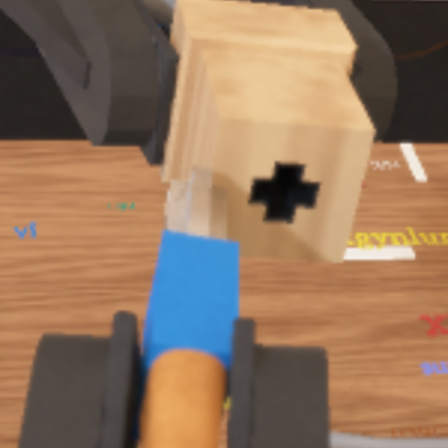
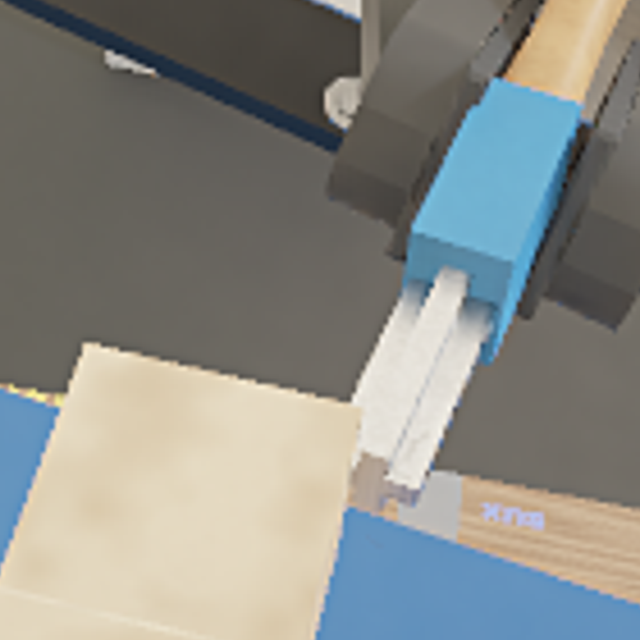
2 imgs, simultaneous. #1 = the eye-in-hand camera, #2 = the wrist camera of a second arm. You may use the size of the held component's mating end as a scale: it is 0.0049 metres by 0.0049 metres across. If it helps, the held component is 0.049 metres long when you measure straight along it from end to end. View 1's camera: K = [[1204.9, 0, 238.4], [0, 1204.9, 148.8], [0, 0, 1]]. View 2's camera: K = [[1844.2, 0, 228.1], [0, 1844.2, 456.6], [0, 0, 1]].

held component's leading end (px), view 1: (197, 190)
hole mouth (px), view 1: (284, 193)
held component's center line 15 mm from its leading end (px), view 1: (190, 297)
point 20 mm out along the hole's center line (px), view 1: (333, 335)
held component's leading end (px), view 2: (369, 482)
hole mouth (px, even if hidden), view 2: (217, 455)
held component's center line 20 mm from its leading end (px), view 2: (490, 215)
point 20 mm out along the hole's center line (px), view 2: (306, 169)
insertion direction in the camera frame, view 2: [-0.24, 0.80, -0.55]
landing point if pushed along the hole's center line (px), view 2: (367, 492)
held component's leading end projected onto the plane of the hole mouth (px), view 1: (196, 187)
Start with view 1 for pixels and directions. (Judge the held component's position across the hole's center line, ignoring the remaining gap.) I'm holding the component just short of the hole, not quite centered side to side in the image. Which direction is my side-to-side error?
Leftward.
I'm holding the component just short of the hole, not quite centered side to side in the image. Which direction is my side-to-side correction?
Rightward.
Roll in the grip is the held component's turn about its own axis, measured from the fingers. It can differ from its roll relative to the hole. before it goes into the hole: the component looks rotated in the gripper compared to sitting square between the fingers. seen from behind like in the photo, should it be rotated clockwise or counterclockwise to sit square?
counterclockwise
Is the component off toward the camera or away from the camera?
toward the camera
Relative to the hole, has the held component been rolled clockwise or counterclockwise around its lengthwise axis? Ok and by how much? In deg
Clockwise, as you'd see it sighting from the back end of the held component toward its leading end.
clockwise, 1.7°
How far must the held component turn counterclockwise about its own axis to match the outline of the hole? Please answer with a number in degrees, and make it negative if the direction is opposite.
1.7
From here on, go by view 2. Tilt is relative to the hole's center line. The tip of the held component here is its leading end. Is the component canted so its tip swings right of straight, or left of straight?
Left
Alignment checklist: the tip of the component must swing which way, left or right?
right
